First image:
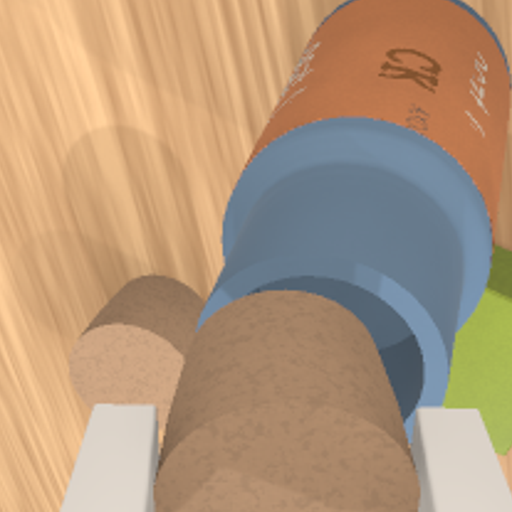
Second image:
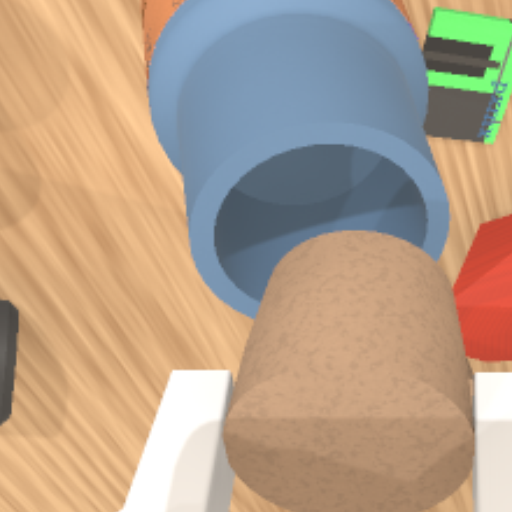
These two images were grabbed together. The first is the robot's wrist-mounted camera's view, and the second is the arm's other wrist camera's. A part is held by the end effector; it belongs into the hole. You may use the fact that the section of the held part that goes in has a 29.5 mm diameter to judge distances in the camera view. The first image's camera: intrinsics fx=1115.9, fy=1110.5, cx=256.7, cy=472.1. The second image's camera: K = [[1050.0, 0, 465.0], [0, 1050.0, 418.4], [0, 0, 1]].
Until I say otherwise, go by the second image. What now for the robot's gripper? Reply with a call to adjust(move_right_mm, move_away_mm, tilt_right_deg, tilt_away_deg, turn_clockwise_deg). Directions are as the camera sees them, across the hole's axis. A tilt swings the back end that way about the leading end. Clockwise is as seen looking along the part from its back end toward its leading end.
adjust(-3.0, -5.6, 13, 2, 0)
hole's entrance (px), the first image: (318, 368)
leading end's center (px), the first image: (281, 372)
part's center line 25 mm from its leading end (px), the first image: (286, 499)
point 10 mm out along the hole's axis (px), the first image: (305, 409)
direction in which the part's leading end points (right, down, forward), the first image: [0.00, -0.66, 0.75]
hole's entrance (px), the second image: (323, 234)
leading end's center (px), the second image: (361, 303)
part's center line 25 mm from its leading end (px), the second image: (351, 441)
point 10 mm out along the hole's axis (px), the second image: (333, 282)
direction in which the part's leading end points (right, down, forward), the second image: [-0.01, -0.76, 0.65]
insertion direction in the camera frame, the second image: [-0.23, -0.75, 0.62]
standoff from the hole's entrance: 9 mm
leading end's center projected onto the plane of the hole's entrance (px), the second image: (350, 259)
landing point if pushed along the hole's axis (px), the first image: (295, 334)
